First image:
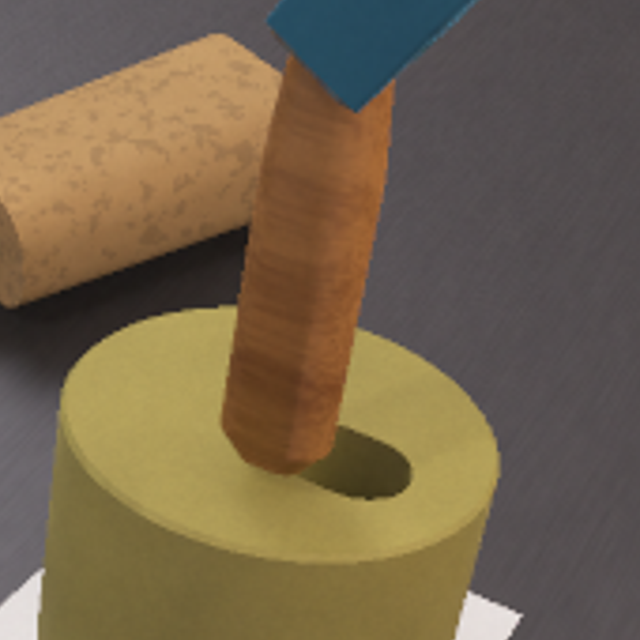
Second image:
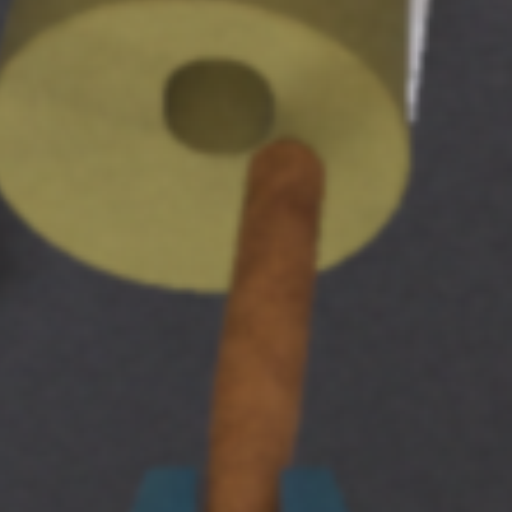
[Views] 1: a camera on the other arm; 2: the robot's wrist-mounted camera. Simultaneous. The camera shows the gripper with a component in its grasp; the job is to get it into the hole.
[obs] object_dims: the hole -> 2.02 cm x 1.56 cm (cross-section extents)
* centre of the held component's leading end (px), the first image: (271, 458)
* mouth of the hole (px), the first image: (342, 459)
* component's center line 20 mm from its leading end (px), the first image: (294, 328)
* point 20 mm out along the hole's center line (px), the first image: (368, 337)
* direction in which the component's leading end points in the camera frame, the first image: [-0.15, 0.86, 0.49]
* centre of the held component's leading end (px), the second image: (289, 159)
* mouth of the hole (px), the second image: (218, 108)
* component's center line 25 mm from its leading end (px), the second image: (270, 298)
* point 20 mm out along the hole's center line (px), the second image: (206, 214)
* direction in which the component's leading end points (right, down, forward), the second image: [0.10, -0.86, 0.49]
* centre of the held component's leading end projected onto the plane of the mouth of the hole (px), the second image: (290, 143)
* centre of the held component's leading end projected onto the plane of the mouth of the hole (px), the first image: (268, 477)
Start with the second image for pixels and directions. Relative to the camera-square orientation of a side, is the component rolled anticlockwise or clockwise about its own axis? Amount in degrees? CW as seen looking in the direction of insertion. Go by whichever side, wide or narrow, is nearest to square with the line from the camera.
4° anticlockwise
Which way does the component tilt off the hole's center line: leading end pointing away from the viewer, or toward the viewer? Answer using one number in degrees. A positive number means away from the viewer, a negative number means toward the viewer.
-1
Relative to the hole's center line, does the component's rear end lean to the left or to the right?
left
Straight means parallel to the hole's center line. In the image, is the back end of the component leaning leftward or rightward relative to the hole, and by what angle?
Leftward, 2°
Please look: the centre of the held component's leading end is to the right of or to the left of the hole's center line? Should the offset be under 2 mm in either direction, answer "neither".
right
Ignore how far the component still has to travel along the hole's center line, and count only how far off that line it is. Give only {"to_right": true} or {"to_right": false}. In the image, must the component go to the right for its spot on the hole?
{"to_right": false}
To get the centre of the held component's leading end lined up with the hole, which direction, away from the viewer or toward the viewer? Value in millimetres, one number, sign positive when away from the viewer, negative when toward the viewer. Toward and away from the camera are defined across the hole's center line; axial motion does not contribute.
-5.8
